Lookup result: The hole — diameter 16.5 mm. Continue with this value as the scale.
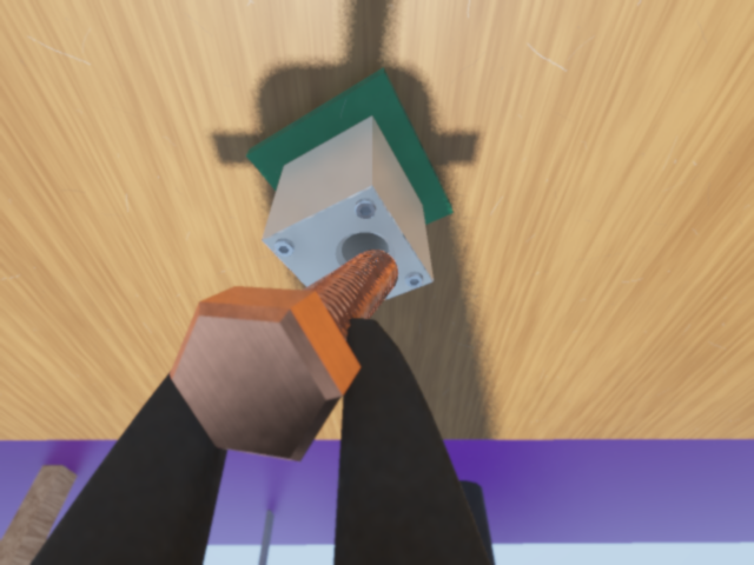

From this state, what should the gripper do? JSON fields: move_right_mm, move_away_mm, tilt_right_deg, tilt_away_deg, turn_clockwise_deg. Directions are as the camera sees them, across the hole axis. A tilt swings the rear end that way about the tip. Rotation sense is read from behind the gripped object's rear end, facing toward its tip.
{"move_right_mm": -3.7, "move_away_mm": -0.8, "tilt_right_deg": 15, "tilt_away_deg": 30, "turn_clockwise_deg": 0}

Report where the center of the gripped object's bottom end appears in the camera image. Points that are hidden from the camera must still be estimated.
[376, 272]

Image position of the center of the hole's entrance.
[365, 255]

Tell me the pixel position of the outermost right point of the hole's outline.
[389, 255]

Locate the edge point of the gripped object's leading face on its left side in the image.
[355, 270]

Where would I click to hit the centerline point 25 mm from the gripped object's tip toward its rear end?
[354, 291]

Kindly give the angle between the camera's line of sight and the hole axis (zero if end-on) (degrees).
41

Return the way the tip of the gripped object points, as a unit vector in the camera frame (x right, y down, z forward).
[0.24, -0.27, 0.93]

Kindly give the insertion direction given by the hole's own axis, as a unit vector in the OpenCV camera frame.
[-0.01, -0.72, 0.69]

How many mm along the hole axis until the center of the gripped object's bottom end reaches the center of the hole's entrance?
7.7 mm

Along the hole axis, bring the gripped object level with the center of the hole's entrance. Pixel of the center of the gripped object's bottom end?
[375, 256]
